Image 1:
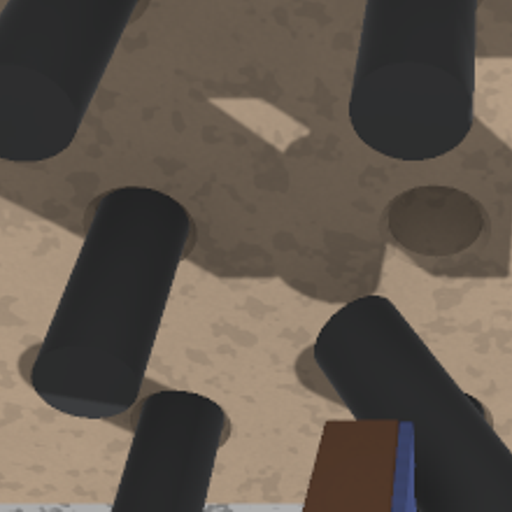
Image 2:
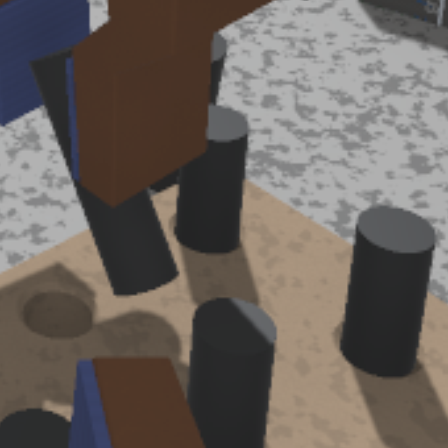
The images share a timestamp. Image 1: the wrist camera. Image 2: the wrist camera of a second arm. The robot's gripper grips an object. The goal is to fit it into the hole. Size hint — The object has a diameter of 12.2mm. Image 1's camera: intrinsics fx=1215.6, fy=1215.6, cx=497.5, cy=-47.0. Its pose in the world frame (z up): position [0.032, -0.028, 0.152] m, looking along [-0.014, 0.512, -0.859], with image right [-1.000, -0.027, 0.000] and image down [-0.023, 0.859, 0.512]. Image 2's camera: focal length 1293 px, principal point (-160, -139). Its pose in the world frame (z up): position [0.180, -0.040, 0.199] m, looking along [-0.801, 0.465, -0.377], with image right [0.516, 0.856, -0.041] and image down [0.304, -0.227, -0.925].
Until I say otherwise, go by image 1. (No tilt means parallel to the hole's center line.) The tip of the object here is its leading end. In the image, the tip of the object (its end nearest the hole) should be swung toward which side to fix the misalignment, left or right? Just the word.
right

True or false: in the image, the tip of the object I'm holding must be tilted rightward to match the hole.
True

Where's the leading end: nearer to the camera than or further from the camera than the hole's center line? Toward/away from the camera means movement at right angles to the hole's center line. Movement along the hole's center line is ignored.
Further

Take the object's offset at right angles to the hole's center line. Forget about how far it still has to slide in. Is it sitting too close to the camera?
No

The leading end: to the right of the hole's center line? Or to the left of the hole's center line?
Left

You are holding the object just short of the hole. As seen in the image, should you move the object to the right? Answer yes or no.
Yes
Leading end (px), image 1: (355, 333)
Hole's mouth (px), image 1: (435, 228)
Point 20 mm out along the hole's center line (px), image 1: (427, 348)
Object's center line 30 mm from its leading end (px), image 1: (483, 505)
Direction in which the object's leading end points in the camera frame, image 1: [-0.57, -0.43, 0.70]
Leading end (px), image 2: (146, 283)
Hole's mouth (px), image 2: (57, 309)
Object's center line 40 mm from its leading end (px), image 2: (66, 67)
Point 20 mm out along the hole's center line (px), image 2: (60, 219)
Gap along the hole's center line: 8 mm
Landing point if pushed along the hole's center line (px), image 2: (144, 317)
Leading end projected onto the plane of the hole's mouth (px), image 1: (361, 290)

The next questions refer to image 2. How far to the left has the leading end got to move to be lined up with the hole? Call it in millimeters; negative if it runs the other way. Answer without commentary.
15

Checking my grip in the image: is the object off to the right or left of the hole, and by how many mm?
Right, 15 mm
